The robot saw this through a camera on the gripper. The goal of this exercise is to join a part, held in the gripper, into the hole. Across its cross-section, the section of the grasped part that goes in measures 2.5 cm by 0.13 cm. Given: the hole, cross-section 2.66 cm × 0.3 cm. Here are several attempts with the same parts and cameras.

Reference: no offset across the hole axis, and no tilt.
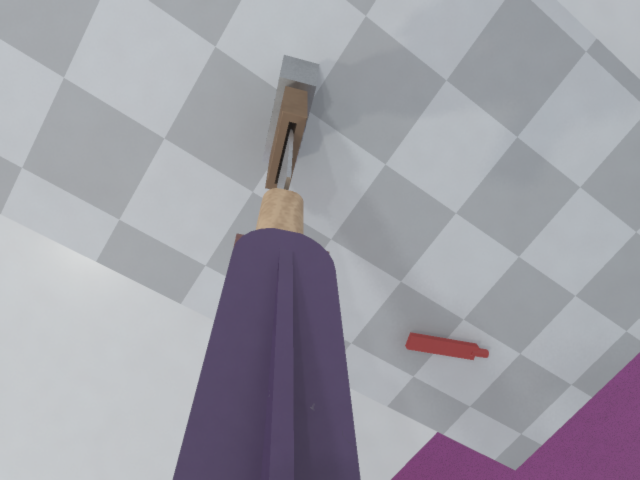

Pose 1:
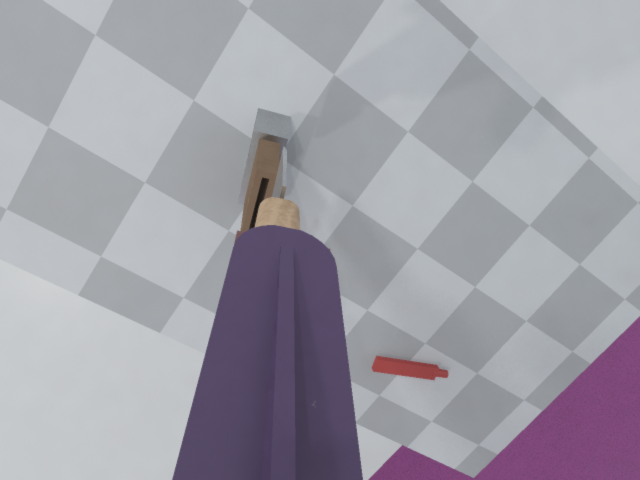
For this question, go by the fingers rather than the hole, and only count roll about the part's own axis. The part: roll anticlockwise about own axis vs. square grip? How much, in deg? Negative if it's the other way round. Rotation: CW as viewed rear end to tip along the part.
0
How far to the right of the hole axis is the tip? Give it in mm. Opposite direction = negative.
6.9
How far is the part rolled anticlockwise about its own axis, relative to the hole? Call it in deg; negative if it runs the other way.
2
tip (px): (278, 172)
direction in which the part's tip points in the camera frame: [-0.06, -0.53, 0.84]

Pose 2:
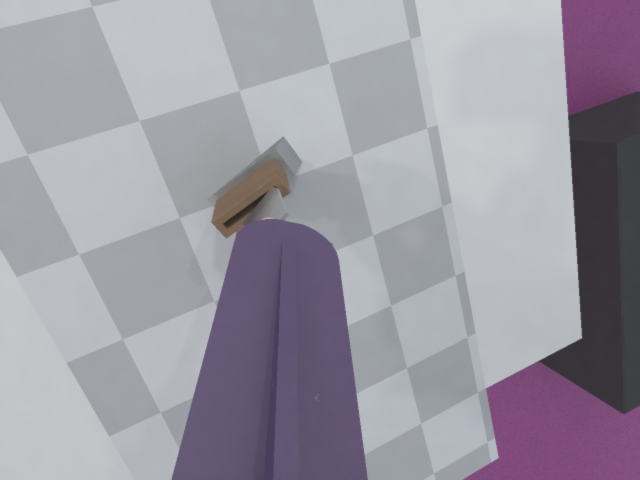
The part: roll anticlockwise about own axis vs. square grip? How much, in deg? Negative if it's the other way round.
-28
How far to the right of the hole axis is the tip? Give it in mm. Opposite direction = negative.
2.1
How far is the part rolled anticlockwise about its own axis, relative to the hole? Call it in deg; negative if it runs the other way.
14
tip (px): (256, 207)
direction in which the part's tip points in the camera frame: [-0.19, -0.37, 0.91]

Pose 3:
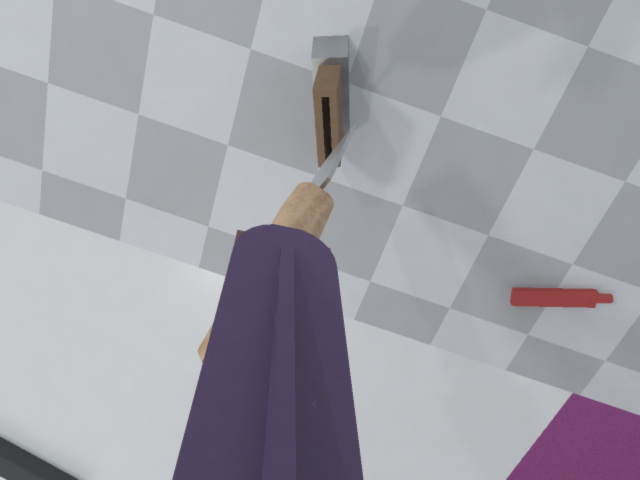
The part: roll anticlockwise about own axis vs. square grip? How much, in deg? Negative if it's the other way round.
-18
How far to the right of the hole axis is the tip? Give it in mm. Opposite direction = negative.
5.0
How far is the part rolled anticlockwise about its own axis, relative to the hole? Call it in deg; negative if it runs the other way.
-36
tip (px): (338, 145)
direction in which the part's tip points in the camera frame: [0.27, -0.63, 0.73]

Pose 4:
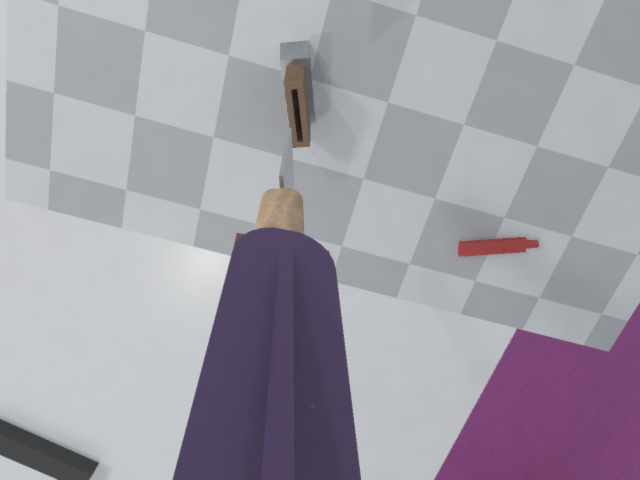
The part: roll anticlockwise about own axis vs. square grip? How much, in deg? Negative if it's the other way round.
16
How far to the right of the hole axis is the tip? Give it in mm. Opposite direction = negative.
-1.0
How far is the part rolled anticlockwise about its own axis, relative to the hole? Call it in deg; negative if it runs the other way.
-4
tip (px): (291, 154)
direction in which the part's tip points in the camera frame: [0.02, -0.61, 0.79]

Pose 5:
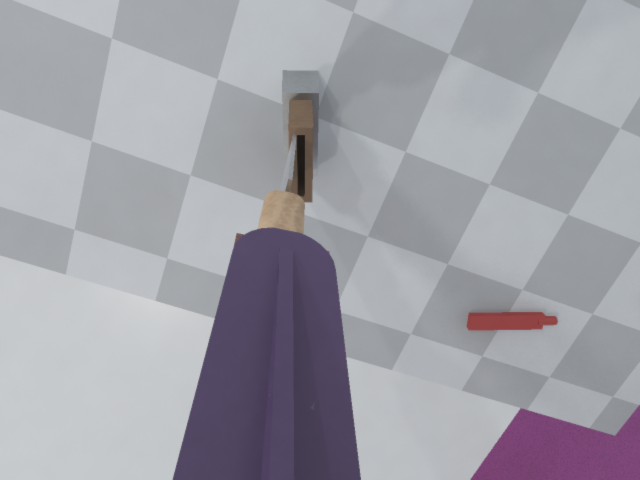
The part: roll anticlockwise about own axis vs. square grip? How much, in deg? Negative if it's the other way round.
0
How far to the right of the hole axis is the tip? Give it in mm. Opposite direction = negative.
-5.1
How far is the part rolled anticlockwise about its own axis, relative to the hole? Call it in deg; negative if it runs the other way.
-14
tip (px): (287, 159)
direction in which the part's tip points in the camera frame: [-0.01, -0.59, 0.81]

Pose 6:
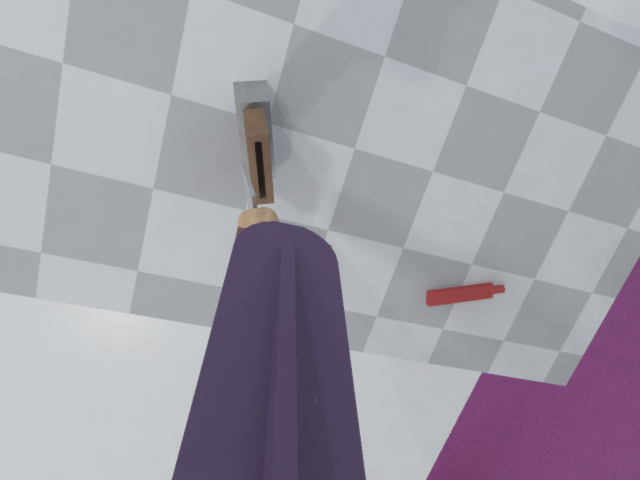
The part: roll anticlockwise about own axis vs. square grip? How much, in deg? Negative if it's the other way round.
16
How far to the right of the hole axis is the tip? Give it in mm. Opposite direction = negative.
-6.6
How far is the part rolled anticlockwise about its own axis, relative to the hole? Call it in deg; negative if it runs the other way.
1
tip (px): (246, 189)
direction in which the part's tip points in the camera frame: [-0.25, -0.46, 0.86]

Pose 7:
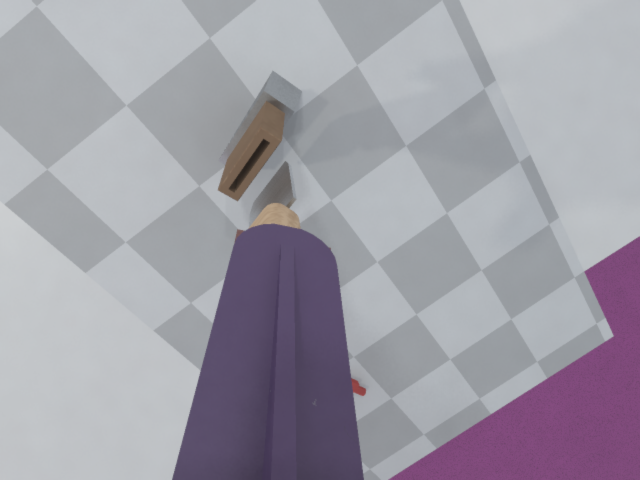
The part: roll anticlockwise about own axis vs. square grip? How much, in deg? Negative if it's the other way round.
-24
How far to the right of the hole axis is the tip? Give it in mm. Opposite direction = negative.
9.1
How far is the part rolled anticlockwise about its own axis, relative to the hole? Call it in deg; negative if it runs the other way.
-3
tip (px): (269, 182)
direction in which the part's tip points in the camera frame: [-0.11, -0.49, 0.87]
